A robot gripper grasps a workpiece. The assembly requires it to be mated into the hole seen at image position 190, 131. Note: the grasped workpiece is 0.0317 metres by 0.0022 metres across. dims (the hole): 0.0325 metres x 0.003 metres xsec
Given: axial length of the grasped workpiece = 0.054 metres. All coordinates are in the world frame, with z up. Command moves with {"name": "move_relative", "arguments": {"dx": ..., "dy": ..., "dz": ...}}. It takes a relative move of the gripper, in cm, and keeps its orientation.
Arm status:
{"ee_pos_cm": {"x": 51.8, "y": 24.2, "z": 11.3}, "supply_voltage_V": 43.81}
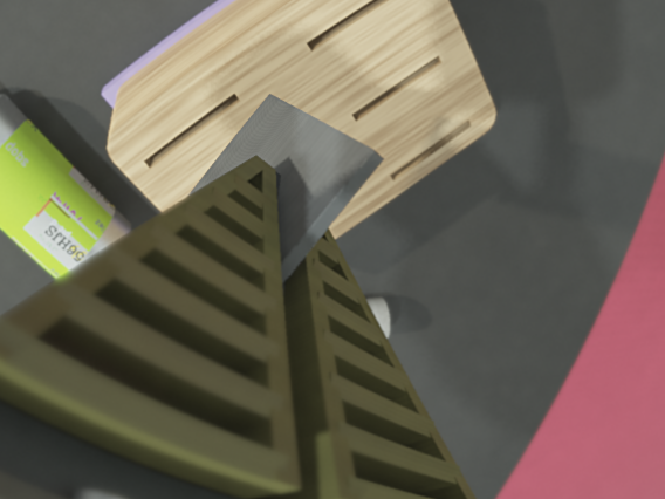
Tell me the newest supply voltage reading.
43.81 V
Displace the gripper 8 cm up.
{"name": "move_relative", "arguments": {"dx": 0.0, "dy": 0.0, "dz": 8.0}}
